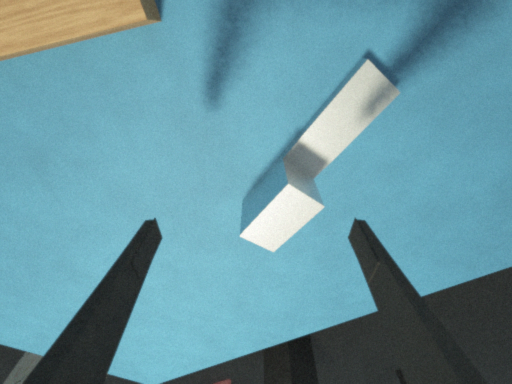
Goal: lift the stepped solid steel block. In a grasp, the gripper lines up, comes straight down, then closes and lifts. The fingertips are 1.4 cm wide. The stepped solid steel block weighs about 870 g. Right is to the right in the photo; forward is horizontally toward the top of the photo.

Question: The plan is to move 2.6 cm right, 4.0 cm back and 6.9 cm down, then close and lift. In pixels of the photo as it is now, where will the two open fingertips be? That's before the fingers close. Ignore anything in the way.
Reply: [229, 204] and [341, 204]

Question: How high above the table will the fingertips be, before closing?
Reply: 1.5 cm

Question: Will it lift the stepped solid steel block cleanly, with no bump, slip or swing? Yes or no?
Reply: No
